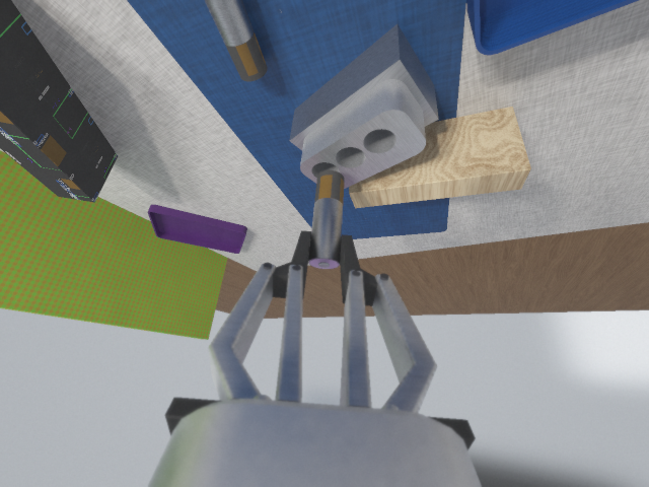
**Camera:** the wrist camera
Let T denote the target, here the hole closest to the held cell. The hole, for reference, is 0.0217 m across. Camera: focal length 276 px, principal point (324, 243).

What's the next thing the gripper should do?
Shift the held cell 4.6 mm left and 1.7 mm to the far side. Then guide it straight in.
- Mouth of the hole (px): (325, 171)
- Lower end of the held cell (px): (330, 178)
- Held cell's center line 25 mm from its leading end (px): (328, 206)
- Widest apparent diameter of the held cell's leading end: 27 px
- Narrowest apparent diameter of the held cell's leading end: 17 px
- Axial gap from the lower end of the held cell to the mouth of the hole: 7.6 mm
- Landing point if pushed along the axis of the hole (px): (331, 171)
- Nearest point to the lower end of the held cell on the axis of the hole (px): (324, 179)
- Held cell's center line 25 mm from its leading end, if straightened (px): (328, 206)
